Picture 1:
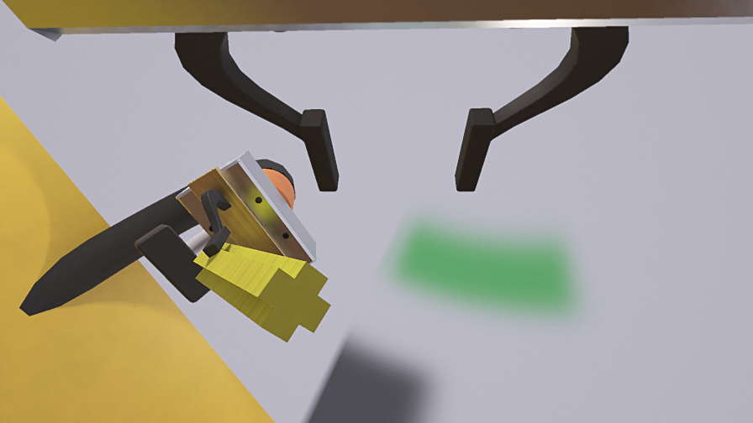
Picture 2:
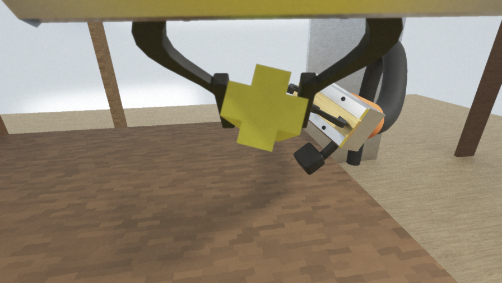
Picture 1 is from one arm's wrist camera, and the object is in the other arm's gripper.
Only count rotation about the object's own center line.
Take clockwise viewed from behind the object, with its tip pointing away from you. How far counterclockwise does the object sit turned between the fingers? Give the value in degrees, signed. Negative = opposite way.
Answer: -14

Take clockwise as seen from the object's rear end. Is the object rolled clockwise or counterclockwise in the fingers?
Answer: Clockwise

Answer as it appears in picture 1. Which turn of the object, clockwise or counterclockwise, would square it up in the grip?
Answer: Clockwise

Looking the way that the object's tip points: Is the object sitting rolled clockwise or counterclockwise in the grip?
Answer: Clockwise
